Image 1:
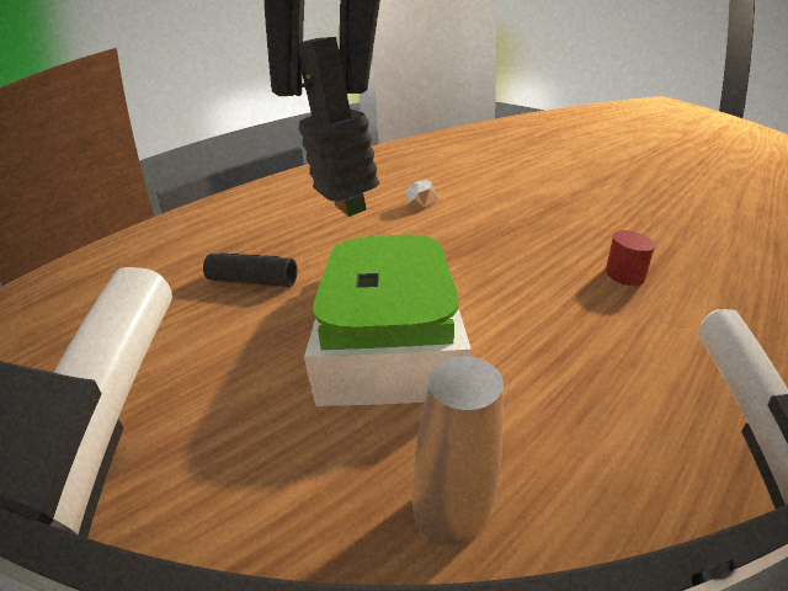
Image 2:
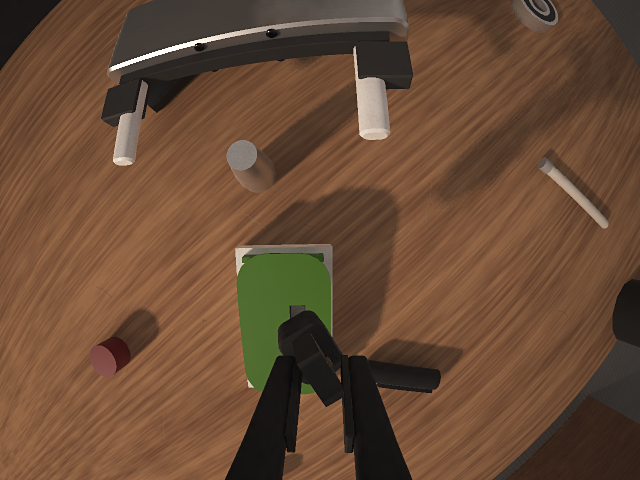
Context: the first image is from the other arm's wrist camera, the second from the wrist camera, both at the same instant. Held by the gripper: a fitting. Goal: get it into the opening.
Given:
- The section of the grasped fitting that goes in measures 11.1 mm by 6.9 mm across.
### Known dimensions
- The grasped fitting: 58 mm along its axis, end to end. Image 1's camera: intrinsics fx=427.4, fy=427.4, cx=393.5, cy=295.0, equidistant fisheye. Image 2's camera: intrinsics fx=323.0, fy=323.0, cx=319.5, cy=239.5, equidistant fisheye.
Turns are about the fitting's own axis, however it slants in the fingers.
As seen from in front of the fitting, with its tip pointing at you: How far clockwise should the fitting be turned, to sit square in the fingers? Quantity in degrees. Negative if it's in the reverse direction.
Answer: -30
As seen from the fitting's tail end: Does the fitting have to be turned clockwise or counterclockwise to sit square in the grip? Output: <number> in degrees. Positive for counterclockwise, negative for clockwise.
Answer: -30
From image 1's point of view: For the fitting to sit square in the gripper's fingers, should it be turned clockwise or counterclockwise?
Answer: Clockwise
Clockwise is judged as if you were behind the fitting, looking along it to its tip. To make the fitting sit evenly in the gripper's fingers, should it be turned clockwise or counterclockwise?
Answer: Clockwise
